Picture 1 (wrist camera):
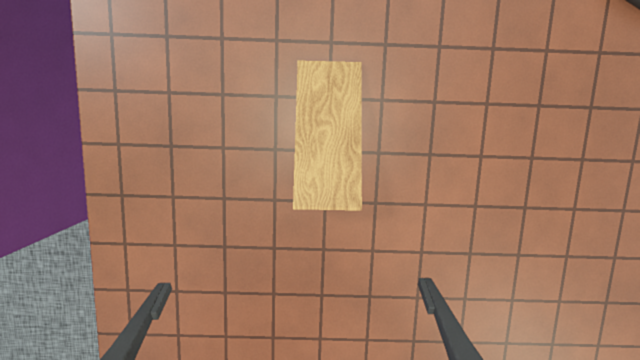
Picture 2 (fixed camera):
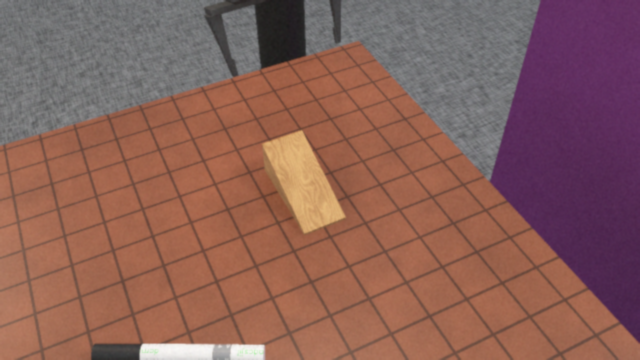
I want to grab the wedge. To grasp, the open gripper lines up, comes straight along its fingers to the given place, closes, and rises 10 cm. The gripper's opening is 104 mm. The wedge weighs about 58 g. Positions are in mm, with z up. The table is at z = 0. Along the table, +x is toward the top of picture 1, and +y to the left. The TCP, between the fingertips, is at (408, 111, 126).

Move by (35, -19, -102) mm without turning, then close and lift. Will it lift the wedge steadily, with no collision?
Yes
